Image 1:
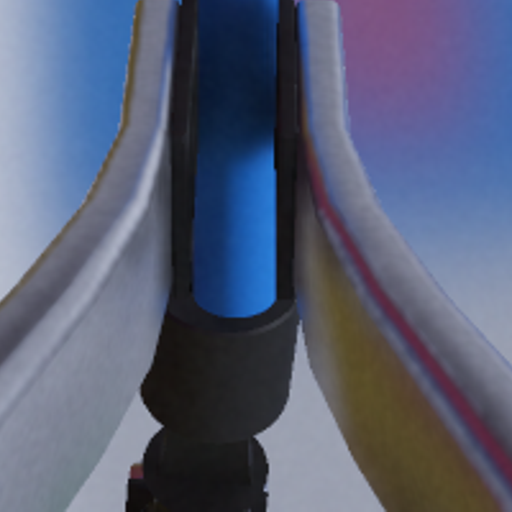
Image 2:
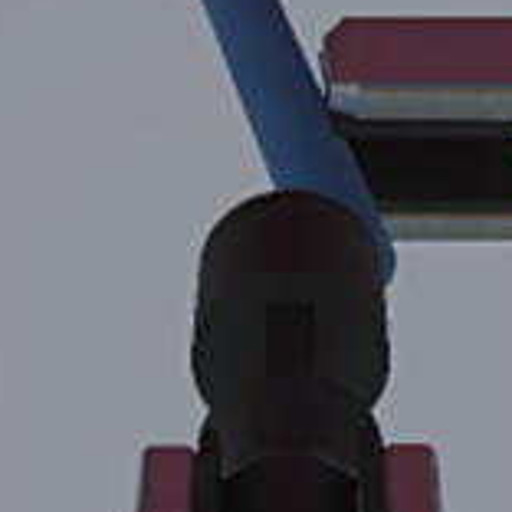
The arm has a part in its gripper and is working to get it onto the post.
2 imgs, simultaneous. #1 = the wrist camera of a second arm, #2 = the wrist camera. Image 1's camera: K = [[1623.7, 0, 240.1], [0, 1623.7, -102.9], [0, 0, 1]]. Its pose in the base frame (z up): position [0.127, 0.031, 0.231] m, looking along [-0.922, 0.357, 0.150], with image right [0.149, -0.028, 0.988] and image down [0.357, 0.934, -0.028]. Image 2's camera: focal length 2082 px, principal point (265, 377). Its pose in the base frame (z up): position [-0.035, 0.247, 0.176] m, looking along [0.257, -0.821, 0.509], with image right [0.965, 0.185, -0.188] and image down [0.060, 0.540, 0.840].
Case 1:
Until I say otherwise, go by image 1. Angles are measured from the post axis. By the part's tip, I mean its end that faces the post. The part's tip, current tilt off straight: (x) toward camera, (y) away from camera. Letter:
x

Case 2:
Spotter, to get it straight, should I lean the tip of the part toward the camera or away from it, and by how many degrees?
Away from the camera, 11°
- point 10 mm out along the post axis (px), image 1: (233, 389)
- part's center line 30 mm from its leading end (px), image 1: (202, 493)
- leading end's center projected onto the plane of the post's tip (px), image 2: (286, 260)

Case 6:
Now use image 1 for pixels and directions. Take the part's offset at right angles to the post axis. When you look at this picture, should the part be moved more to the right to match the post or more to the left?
right

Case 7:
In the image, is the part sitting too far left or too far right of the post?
Left
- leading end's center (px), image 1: (225, 273)

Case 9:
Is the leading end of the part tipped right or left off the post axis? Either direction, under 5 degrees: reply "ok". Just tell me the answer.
ok
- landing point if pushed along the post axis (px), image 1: (225, 257)
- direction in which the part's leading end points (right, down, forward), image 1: [0.08, -0.84, -0.53]

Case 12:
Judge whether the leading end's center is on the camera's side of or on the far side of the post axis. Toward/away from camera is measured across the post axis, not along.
far side

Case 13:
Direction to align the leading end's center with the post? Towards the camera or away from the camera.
towards
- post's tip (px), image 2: (352, 266)
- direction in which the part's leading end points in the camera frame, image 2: [0.01, -0.50, 0.87]
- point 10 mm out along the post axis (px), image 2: (382, 335)
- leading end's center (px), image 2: (290, 271)
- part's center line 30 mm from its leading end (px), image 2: (290, 486)
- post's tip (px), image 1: (234, 292)
